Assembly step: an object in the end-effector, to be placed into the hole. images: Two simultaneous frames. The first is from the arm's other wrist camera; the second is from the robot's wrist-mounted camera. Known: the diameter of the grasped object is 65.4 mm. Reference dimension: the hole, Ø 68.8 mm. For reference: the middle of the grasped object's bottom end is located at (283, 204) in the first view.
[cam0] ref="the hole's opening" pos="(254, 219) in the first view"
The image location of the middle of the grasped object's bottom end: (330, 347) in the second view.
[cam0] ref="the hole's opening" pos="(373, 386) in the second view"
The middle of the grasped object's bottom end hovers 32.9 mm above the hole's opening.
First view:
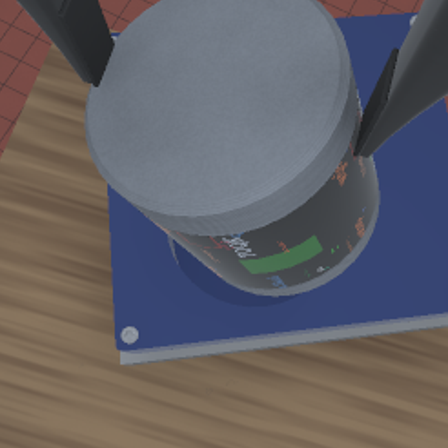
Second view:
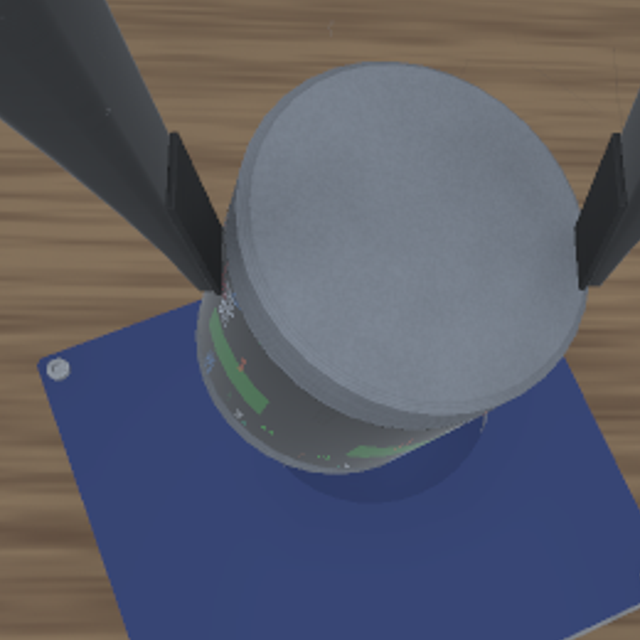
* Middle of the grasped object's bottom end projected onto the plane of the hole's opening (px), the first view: (277, 227)
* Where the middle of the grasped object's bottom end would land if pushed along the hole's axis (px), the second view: (341, 385)
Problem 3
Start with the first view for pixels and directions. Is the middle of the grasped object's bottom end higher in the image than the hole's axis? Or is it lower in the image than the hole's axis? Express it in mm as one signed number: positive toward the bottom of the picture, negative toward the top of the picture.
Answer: 3.1
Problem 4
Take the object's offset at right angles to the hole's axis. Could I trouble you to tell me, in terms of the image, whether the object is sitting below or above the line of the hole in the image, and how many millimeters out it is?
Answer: Below, 3.1 mm
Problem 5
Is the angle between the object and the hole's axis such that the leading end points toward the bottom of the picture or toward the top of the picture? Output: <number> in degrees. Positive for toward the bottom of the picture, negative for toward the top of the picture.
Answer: 7
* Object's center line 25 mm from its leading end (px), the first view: (263, 172)
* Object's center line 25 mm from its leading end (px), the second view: (357, 315)
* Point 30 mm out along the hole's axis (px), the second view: (368, 353)
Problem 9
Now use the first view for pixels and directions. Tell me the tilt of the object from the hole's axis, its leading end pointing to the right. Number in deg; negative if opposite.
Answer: 18
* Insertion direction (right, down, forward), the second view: [-0.07, 0.25, 0.97]
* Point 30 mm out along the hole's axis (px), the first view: (257, 197)
